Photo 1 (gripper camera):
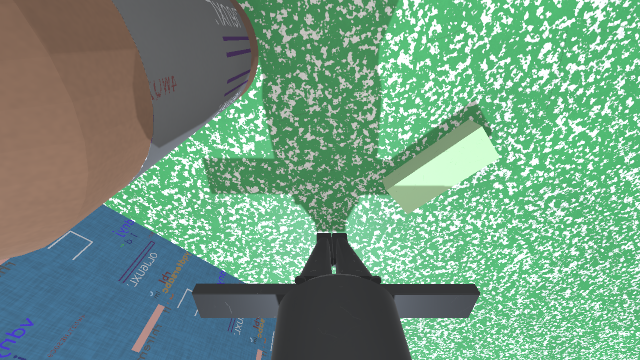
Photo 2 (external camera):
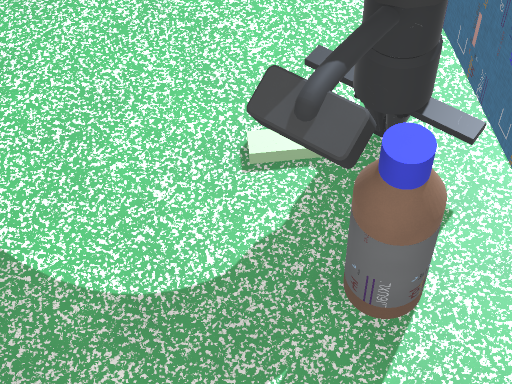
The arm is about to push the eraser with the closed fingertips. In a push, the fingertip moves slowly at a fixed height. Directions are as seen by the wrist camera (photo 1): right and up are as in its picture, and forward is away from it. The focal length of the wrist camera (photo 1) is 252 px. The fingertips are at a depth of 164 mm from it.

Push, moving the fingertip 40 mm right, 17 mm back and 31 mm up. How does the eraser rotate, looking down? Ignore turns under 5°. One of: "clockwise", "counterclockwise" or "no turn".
no turn
